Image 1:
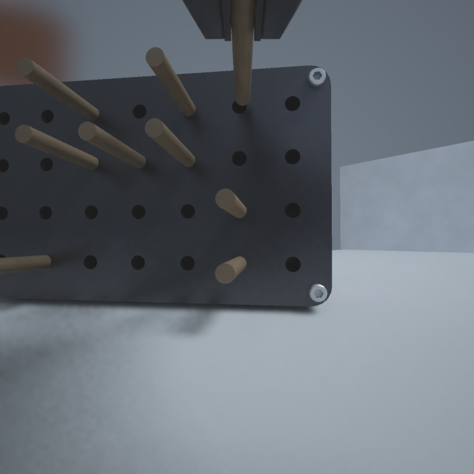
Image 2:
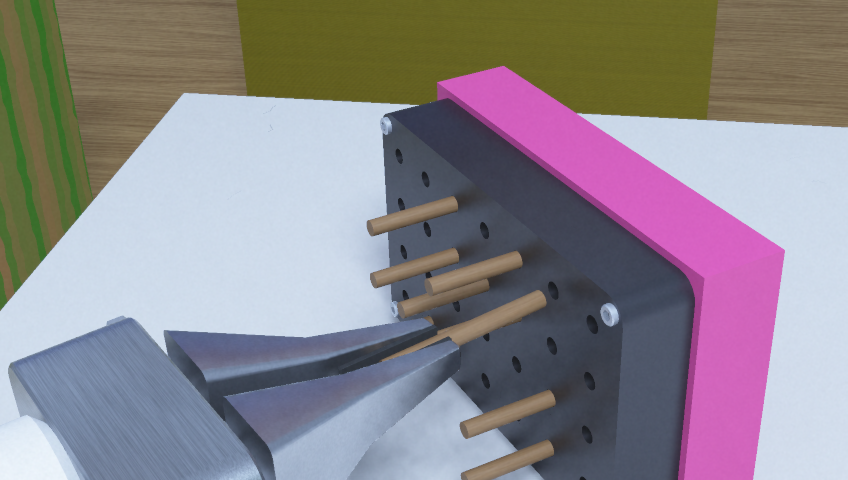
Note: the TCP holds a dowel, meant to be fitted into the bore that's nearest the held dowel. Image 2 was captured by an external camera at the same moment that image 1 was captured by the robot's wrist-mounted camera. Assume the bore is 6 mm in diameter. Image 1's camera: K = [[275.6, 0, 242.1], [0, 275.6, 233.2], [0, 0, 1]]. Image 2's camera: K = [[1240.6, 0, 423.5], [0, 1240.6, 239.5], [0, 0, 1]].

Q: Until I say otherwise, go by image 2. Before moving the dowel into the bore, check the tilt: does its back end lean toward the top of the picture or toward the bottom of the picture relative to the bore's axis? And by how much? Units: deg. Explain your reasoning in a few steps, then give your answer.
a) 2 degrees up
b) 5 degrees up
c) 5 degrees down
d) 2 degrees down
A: Leading end at (540, 298)
30 mm back along its center line: (461, 334)
If it were straight, that would be at (455, 327)
The difference has a component of 8.8 px toward the bottom of the picture
At about 3.37 px/mm, that's 8.8 / 3.37 = 2.6 mm
Its back end leans asin(2.6 / 30) = 5° that way, so its leading end points toward the top of the picture
Final answer: c

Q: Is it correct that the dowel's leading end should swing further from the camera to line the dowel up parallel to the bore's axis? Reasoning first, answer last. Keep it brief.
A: Leading end at (540, 298)
30 mm back along its center line: (461, 334)
If it were straight, that would be at (455, 327)
The difference has a component of 2.8 px nearer to the camera
At about 1.31 px/mm, that's 2.8 / 1.31 = 2.1 mm
Its back end leans asin(2.1 / 30) = 4° that way, so its leading end points further from the camera
Final answer: No

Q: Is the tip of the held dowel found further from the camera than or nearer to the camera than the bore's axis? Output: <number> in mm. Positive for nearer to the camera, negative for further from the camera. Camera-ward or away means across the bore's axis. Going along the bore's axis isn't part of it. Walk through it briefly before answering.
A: Image 2: leading end at (540, 298), bore at (553, 290)
Image 1: leading end at (242, 98), bore at (239, 106)
Let g be the gap along the axis, d the offset away from image 2's camera, and s the offset downward in image 2
s ≈ 1.1 mm
In image 2 it looks 4.6 mm out along the axis: 0.89 g + 0.46 d = 4.6
In image 1 it looks 1.9 mm across the axis (right is positive): -0.91 d + 0.42 s = 1.9
Solving: g = 6.0 mm, d = -1.6 mm
Final answer: 1.6
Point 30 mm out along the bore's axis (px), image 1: (227, 57)
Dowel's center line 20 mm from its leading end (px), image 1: (242, 66)
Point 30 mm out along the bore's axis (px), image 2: (469, 318)
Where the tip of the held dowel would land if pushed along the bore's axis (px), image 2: (556, 293)
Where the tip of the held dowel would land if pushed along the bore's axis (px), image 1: (244, 105)

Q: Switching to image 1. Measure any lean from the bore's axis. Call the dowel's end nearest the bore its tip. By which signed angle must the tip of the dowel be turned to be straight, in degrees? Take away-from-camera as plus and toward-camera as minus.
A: -3°

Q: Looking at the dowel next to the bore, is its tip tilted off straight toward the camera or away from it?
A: Its tip is tilted off away from the camera.

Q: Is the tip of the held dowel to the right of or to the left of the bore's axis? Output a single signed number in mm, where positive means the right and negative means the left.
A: 2.0

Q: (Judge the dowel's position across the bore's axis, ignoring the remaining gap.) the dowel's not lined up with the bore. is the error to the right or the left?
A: to the right
